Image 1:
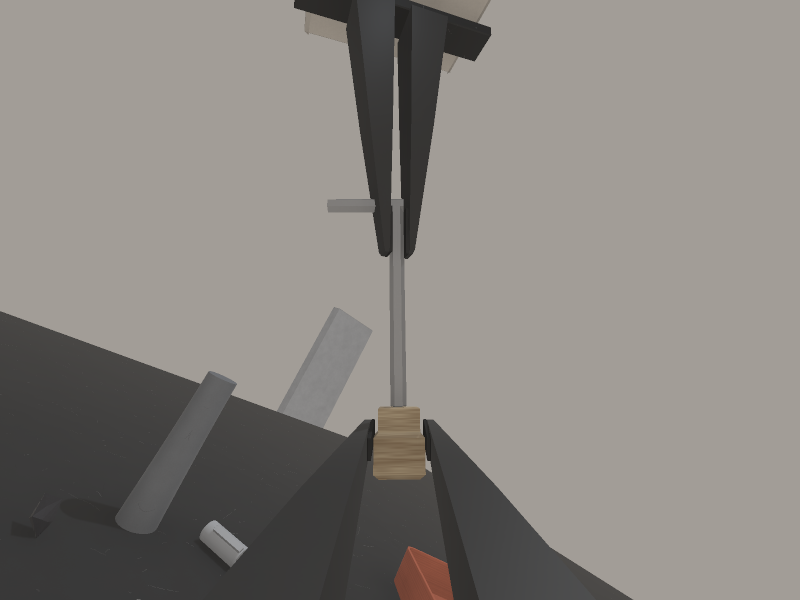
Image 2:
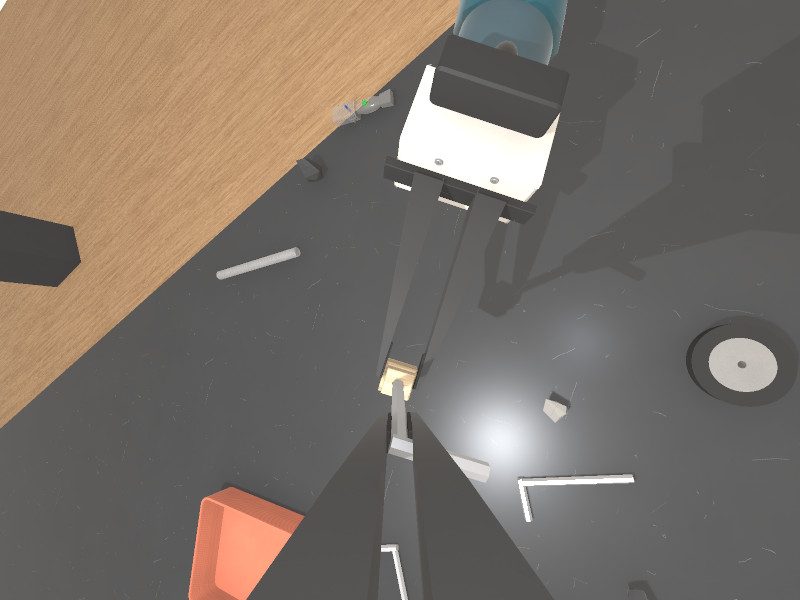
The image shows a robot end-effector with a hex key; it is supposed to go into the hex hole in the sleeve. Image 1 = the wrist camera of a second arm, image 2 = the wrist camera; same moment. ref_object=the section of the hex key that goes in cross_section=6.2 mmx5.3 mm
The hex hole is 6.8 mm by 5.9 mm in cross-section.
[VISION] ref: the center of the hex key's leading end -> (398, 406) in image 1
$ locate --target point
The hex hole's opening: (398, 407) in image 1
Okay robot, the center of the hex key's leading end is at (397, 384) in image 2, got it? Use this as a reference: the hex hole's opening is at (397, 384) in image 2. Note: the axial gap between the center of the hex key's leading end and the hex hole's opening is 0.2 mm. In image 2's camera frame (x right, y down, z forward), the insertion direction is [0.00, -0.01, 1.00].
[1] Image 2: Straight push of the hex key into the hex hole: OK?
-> Yes. It's lined up and straight, so guide it straight in.
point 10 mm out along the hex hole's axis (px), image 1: (398, 380)
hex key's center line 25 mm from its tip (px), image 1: (397, 340)
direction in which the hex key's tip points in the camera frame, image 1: [0.01, 0.97, -0.23]
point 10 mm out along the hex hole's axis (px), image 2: (397, 389)
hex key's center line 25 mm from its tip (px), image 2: (398, 397)
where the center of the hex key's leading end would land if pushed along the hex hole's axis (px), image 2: (397, 384)
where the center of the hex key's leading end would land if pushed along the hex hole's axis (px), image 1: (398, 407)
